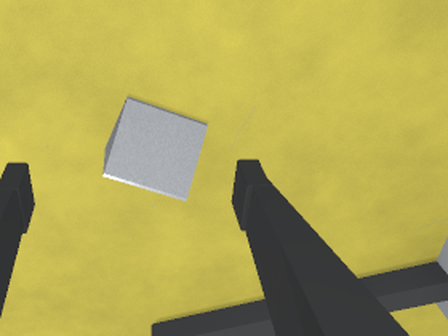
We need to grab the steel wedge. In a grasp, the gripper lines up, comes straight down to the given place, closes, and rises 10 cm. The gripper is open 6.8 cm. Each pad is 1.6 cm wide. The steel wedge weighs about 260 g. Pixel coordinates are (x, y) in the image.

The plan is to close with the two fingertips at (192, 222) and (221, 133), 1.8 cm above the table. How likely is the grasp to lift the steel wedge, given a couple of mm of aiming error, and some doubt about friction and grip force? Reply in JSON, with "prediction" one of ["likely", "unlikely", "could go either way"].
{"prediction": "unlikely"}
